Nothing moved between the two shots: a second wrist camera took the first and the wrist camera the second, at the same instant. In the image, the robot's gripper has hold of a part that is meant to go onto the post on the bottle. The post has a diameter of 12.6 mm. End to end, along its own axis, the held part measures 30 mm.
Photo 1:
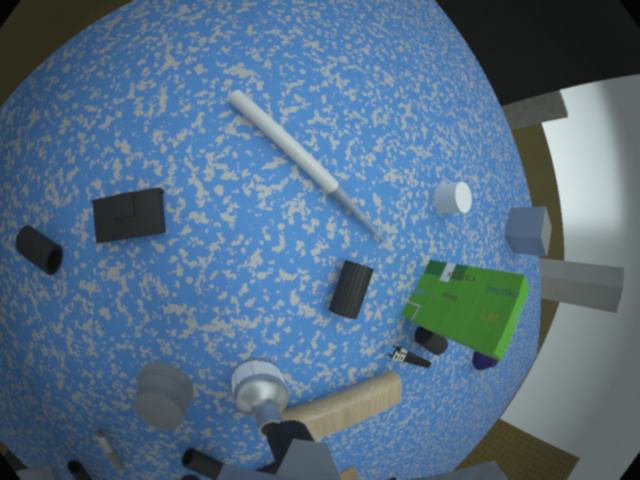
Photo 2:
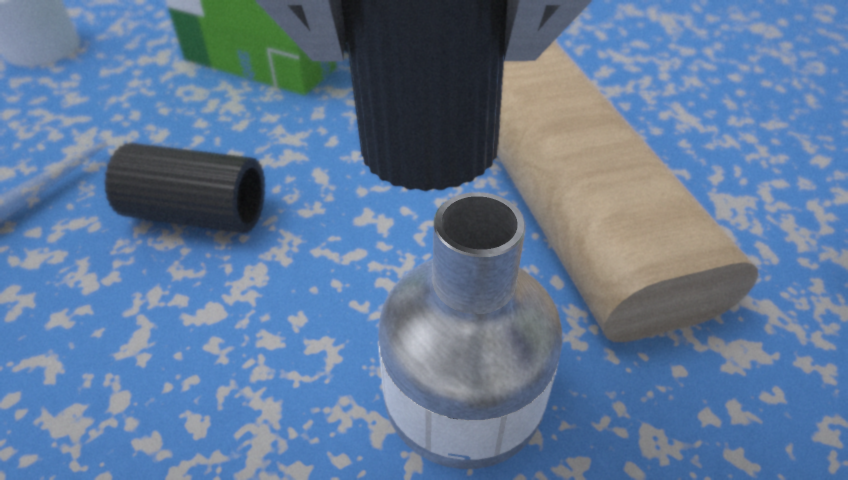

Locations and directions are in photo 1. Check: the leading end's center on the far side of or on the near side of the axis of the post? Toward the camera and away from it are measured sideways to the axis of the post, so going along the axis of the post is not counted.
Near side

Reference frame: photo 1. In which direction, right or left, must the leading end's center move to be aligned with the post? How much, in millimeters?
Left, 5.6 mm

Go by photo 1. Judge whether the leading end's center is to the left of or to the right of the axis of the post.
Right

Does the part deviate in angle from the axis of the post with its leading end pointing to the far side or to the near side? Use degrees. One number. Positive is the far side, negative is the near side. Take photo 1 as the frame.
+1
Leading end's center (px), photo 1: [287, 434]
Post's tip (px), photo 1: [271, 429]
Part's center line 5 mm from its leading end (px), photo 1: [290, 442]
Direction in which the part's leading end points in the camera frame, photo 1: [-0.40, -0.02, 0.92]
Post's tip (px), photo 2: [479, 221]
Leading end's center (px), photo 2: [429, 146]
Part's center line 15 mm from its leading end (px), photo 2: [426, 36]
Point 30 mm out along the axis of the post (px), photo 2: [499, 8]
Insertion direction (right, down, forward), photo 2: [0.00, 0.69, 0.72]
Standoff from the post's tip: 9.9 mm
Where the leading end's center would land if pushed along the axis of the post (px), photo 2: [429, 203]
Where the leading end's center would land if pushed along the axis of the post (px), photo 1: [281, 419]

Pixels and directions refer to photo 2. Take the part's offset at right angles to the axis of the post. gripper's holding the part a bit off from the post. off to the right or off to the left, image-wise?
to the left

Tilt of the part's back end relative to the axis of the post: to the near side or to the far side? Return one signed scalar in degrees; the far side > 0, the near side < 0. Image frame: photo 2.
+1

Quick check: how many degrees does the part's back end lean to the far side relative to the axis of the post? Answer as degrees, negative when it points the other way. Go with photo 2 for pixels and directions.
+1
